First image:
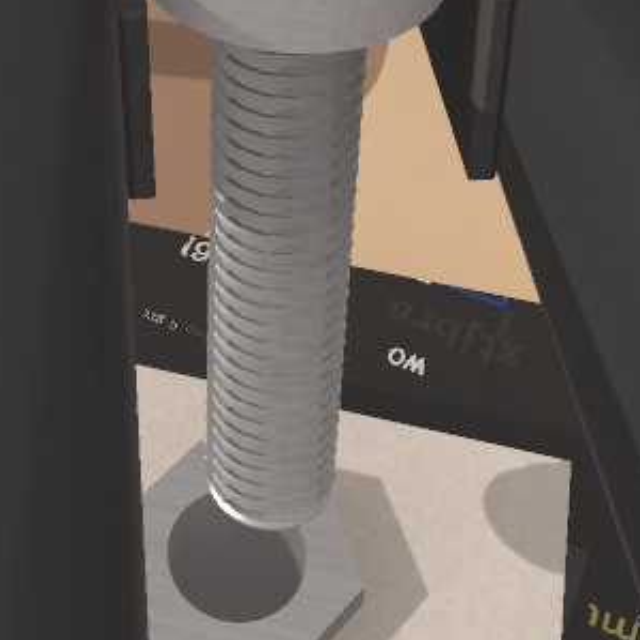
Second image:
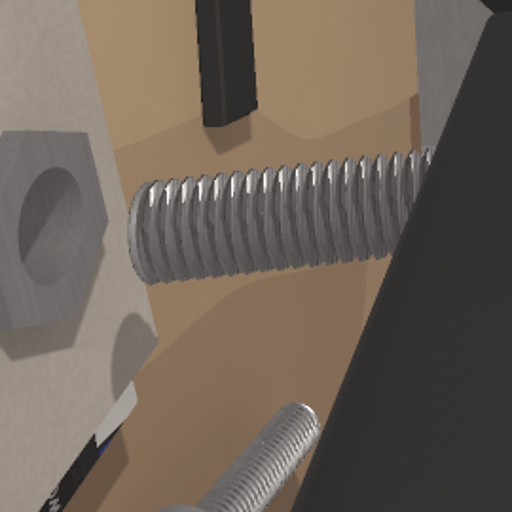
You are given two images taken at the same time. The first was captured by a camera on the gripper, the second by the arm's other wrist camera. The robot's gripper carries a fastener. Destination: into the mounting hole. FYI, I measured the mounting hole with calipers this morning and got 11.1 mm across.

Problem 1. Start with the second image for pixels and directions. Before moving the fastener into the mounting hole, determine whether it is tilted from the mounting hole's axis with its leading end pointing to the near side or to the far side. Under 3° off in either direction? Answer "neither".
near side

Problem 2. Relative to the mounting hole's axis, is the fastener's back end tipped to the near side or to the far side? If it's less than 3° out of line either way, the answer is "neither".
far side

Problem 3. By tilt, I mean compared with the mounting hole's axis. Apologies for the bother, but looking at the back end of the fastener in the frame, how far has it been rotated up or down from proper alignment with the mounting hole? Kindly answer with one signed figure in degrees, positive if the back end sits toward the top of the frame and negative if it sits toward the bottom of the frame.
+5.2°

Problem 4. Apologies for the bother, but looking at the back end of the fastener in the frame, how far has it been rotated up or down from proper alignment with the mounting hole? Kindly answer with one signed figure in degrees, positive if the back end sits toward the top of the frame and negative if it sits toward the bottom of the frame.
+5.2°

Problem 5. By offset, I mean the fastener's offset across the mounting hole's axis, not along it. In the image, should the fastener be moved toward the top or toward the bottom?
Top

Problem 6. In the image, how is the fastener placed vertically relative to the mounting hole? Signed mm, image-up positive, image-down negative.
-0.8 mm

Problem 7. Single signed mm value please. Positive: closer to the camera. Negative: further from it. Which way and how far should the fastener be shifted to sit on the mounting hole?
2.7
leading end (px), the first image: [269, 478]
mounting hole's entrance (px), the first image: [236, 553]
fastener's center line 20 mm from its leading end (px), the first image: [278, 286]
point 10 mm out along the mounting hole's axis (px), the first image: [237, 484]
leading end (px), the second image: [146, 232]
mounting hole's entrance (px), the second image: [52, 225]
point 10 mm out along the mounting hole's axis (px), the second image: [145, 224]
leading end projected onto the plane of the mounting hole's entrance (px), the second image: [66, 234]
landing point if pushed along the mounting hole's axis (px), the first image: [267, 538]
